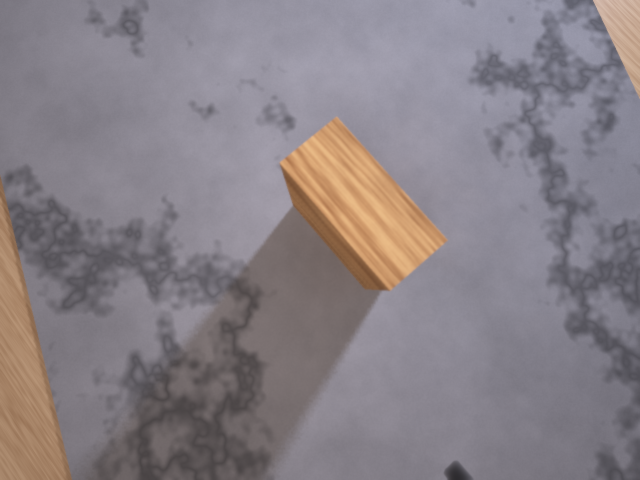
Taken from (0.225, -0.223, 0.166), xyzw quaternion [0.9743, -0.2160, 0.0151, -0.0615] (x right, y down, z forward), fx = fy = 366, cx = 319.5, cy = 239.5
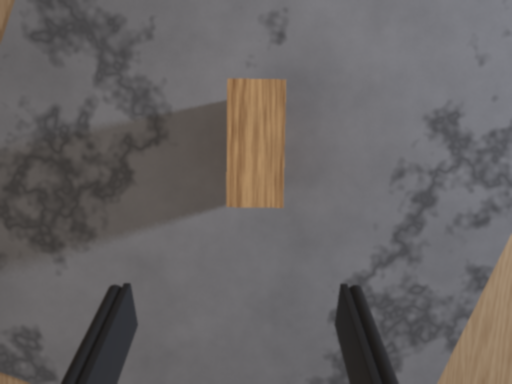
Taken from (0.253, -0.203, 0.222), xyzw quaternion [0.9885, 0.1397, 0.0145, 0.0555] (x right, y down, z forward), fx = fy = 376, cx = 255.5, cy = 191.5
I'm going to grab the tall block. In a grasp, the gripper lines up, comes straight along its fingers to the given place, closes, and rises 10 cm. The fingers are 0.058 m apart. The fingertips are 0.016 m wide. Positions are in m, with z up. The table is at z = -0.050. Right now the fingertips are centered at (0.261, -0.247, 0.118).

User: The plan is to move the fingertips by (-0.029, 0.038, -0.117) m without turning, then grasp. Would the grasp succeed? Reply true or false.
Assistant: false

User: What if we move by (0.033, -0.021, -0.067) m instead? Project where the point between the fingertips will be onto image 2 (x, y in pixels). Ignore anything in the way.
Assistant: (297, 306)

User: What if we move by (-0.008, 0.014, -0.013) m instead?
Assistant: (225, 238)

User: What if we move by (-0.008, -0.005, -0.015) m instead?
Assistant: (210, 292)

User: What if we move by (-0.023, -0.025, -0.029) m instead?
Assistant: (161, 318)

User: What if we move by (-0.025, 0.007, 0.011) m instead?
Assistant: (148, 271)

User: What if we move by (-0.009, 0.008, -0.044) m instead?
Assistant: (223, 234)

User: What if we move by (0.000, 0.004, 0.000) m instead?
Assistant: (240, 290)
